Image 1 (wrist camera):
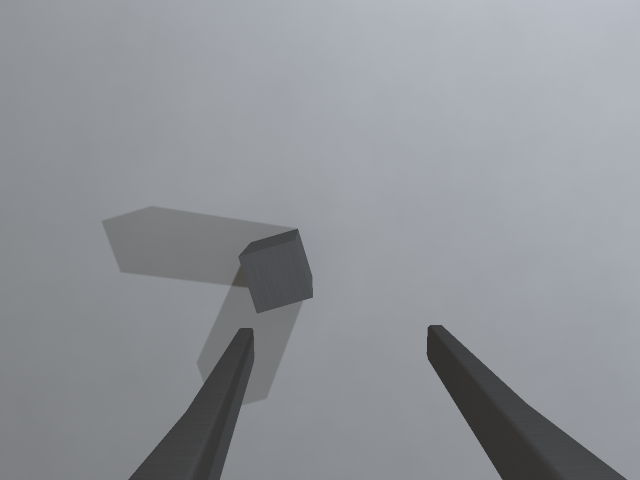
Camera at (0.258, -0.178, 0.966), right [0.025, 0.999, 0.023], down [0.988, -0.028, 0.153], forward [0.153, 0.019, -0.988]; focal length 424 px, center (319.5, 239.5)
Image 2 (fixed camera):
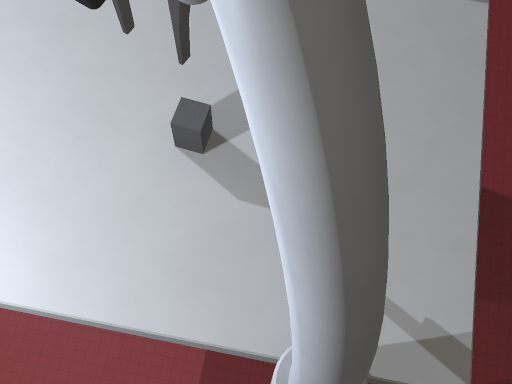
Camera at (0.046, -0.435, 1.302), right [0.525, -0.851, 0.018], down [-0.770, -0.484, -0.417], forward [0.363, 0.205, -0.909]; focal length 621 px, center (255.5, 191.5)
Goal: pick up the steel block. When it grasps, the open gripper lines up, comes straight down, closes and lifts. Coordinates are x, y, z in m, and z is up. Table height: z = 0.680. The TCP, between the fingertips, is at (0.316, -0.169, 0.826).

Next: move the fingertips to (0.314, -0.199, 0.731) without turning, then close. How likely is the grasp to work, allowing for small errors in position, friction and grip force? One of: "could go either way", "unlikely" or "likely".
could go either way
